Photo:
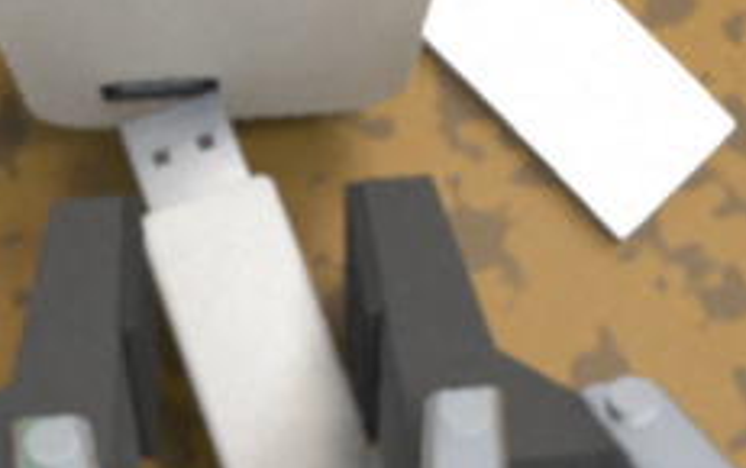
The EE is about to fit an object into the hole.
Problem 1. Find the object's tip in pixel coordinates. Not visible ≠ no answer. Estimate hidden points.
(168, 112)
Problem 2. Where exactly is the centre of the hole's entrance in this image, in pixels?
(160, 89)
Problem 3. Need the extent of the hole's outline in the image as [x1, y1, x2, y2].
[103, 78, 215, 101]
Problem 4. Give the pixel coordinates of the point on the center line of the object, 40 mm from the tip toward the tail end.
(289, 437)
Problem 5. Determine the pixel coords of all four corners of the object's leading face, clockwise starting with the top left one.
(117, 123), (216, 89), (218, 102), (122, 136)
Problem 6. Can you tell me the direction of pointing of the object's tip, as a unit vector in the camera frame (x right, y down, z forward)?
[-0.33, -0.90, 0.29]
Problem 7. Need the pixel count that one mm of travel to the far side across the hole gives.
3.1
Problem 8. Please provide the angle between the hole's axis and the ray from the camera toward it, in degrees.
69 degrees
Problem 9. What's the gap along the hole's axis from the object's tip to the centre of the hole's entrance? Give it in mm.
2 mm
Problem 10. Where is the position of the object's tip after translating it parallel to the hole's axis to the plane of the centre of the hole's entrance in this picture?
(168, 98)
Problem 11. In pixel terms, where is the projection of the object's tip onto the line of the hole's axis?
(160, 104)
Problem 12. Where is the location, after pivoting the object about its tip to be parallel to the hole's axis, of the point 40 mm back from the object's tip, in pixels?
(187, 459)
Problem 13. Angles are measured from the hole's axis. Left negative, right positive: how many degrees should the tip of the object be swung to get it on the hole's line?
16°
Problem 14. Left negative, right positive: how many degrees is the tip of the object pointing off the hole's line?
-16°
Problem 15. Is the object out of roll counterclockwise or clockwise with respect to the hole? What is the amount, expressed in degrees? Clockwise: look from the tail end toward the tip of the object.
counterclockwise, 1 degree
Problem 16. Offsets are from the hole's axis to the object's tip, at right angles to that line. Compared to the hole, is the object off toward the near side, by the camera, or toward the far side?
Toward the far side, 3 mm.
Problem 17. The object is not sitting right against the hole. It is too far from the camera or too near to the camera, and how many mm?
Too far from the camera, by 3 mm.
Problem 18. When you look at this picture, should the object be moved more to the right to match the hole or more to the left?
left
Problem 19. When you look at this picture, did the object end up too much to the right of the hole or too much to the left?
right
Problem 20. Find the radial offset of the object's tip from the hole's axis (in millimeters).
3 mm
